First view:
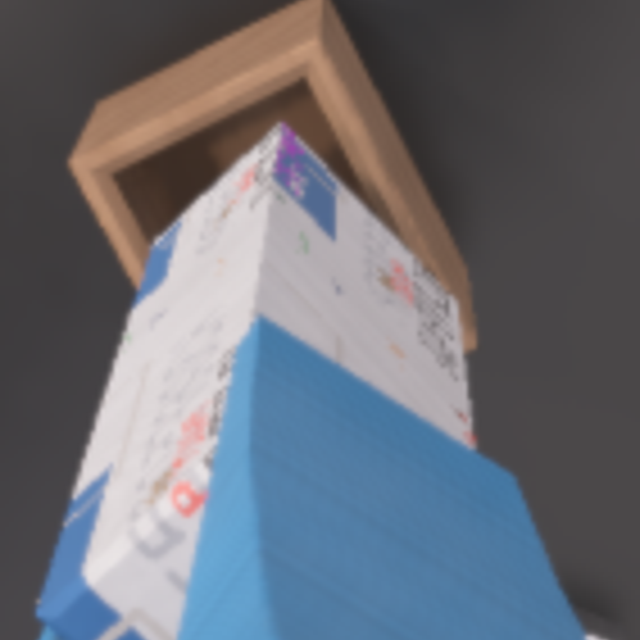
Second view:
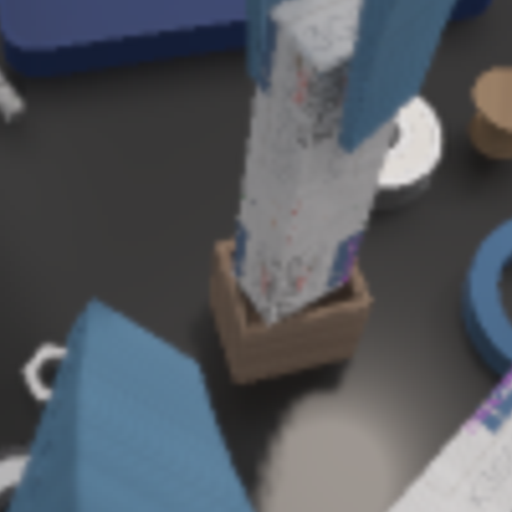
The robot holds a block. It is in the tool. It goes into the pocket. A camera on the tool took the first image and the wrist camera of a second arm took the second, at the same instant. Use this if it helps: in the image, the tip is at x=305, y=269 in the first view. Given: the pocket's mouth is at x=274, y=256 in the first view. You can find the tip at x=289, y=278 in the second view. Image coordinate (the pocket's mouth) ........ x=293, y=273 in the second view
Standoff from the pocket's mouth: 1.9 mm
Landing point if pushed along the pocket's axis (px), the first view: x=306, y=263
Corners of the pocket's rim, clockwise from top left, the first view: x=108, y=176, x=305, y=78, x=437, y=334, x=244, y=428
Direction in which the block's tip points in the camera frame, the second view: [-0.01, 0.50, 0.86]
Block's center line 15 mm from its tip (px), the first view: x=301, y=319

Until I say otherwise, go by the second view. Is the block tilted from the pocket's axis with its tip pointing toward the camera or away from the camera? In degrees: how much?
0°
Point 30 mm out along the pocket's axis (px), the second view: x=311, y=196

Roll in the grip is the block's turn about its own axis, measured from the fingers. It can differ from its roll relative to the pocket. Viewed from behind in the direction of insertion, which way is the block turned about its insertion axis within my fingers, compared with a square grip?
Clockwise

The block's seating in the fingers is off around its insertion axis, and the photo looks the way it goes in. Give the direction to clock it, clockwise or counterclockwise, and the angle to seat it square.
counterclockwise, 12°

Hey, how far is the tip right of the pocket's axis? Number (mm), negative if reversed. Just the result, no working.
-0.5

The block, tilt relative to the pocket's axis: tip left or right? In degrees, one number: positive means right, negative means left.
0

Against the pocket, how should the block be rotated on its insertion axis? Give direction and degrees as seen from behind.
Clockwise 17°
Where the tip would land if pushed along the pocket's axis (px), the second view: x=288, y=282
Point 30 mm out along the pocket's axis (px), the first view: x=260, y=359

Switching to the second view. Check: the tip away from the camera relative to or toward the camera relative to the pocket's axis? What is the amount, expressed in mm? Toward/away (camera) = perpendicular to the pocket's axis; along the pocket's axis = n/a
Toward, 2.6 mm

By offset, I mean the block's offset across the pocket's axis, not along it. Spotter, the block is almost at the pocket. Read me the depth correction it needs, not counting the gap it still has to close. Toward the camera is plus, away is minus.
-2.6 mm
